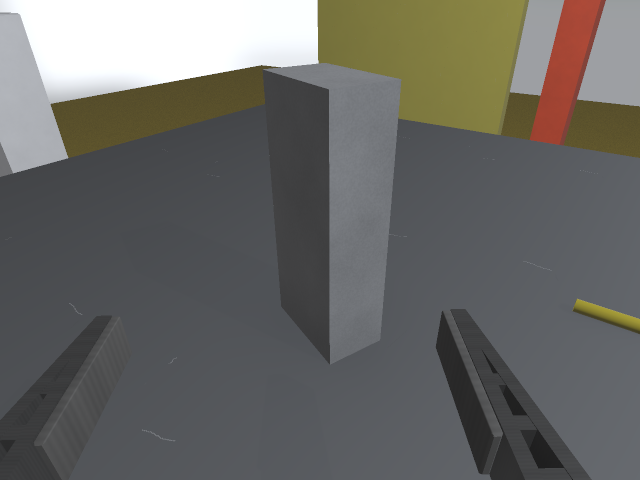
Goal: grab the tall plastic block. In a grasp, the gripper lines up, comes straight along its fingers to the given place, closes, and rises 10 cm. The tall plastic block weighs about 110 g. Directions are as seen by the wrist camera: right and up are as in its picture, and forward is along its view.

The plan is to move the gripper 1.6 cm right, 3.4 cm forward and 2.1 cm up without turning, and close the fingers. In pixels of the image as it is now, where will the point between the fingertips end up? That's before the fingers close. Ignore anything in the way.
[337, 249]

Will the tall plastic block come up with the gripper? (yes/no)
no
